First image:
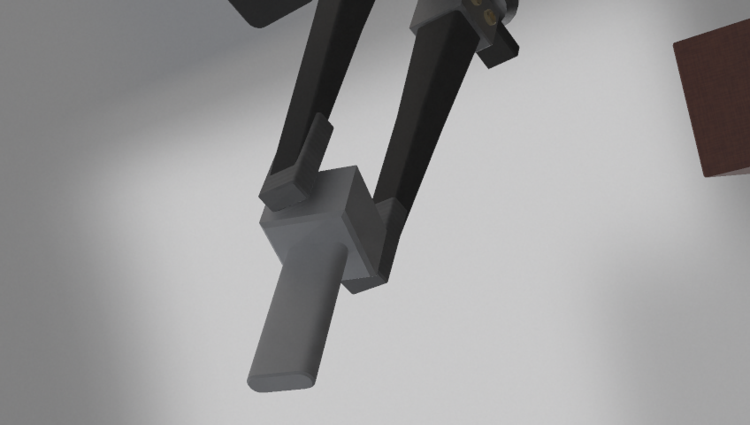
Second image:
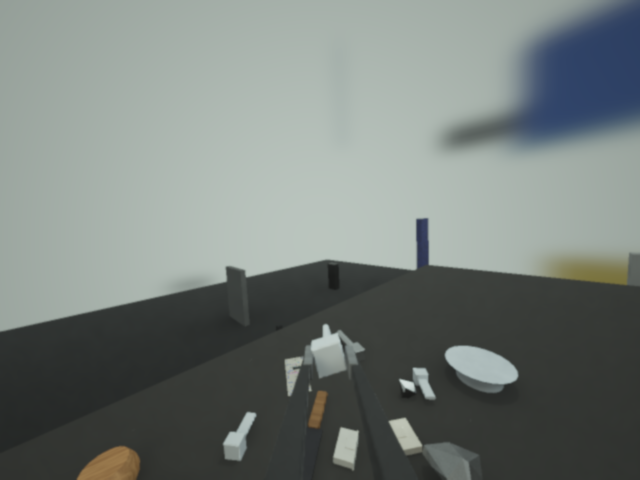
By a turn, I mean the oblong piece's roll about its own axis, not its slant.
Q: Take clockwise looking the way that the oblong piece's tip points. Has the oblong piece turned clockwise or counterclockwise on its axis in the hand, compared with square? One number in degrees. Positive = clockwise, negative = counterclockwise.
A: -16.8

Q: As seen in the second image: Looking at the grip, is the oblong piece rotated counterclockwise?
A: Yes

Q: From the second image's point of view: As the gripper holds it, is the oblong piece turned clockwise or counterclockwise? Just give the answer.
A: Counterclockwise
